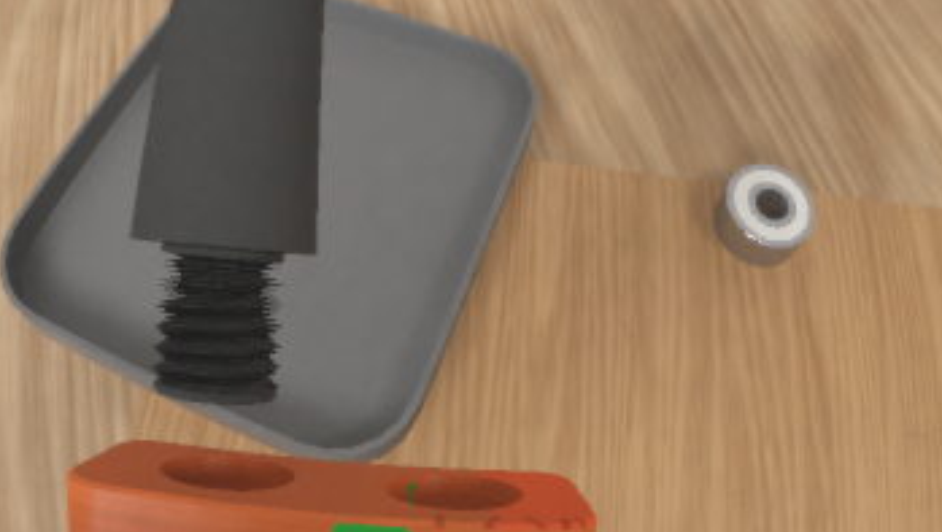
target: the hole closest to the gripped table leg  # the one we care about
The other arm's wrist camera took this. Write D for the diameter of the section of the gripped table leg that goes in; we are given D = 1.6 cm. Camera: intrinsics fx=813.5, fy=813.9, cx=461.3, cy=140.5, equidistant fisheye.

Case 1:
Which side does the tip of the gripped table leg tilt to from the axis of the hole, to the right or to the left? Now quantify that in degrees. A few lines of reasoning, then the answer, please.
Tip at (214, 393)
30 mm back along its center line: (231, 151)
If it were straight, that would be at (231, 151)
The difference has a component of 0.3 px to the left
At about 7.98 px/mm, that's 0.3 / 7.98 = 0.0 mm
Its rear end leans asin(0.0 / 30) = 0° that way
Final answer: 0 deg
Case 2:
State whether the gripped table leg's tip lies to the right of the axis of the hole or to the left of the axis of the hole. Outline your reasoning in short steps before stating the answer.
Tip at (214, 393), hole at (227, 472)
Gap along the axis ≈ 10.2 mm
Pushed straight in, it lands at (212, 473)
Its miss has a component of 15.0 px to the left
Scale that way ≈ 7.98 px/mm
Offset = 15.0 / 7.98 = 1.9 mm
Final answer: left
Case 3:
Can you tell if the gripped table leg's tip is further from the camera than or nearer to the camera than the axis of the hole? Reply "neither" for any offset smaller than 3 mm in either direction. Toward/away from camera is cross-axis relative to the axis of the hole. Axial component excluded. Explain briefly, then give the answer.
Tip at (214, 393), hole at (227, 472)
Gap along the axis ≈ 10.2 mm
Pushed straight in, it lands at (212, 473)
Its miss has a component of 2.2 px nearer to the camera
Scale that way ≈ 2.01 px/mm
Offset = 2.2 / 2.01 = 1.1 mm
Final answer: neither
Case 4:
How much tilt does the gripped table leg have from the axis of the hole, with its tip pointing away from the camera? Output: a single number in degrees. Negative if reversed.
0
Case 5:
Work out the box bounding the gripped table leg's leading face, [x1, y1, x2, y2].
[156, 384, 273, 405]
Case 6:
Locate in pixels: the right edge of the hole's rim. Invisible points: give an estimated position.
(295, 475)
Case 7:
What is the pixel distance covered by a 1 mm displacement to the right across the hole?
7.9
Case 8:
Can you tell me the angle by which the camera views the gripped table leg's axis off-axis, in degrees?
81
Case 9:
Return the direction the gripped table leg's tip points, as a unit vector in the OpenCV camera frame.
[-0.06, 0.99, -0.16]
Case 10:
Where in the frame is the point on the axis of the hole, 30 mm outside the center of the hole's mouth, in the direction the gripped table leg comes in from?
(239, 235)
